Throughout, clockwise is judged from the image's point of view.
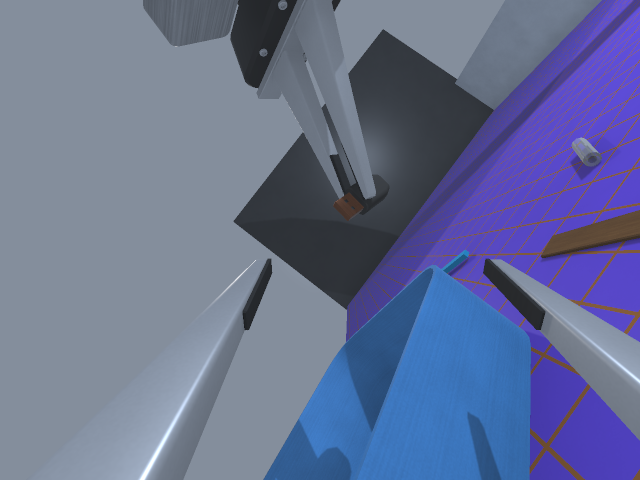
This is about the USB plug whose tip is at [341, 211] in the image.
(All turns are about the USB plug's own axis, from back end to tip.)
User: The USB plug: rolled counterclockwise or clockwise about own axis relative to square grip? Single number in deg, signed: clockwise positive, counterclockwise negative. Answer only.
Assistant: -16
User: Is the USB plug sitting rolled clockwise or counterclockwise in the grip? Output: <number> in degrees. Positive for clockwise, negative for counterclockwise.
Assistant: -16
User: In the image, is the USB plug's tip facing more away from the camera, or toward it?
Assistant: Toward
